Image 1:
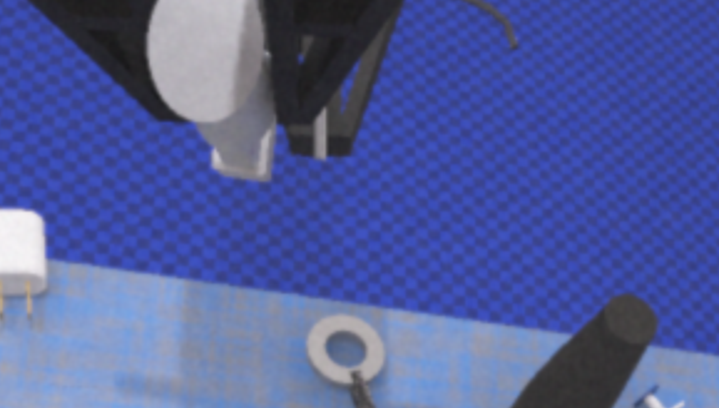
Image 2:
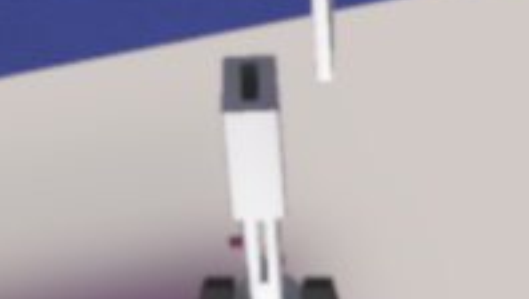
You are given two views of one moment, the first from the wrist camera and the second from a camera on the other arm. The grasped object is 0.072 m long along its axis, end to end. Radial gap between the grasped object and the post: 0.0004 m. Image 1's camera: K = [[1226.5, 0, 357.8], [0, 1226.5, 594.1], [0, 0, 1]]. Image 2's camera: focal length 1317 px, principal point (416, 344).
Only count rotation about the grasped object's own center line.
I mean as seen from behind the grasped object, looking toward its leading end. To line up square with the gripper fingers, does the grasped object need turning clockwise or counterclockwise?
counterclockwise
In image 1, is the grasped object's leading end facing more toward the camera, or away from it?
away
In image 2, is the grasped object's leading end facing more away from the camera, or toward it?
toward
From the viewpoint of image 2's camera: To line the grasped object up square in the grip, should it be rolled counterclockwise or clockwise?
clockwise
